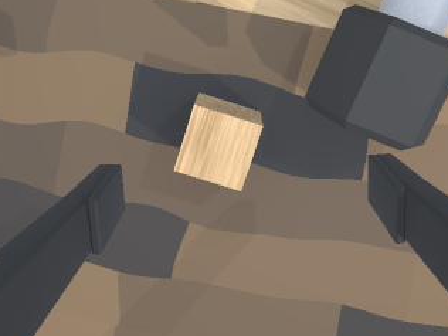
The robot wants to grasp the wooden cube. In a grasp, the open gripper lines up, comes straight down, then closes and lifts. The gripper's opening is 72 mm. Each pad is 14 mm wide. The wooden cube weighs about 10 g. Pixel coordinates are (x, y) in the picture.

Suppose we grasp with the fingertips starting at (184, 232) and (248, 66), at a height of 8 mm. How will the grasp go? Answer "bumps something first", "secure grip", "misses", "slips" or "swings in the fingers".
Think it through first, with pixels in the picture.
Way in: clear.
The fingers overlap it by 17 mm from their tips.
Width at the pads: 25 mm
Once gripped, the pads press on it head-on.
Weight: about 10 g
Center of mass: (219, 139), 1 mm horizontally from the middle of where it's gripped
The pads can hold that.
Answer: secure grip
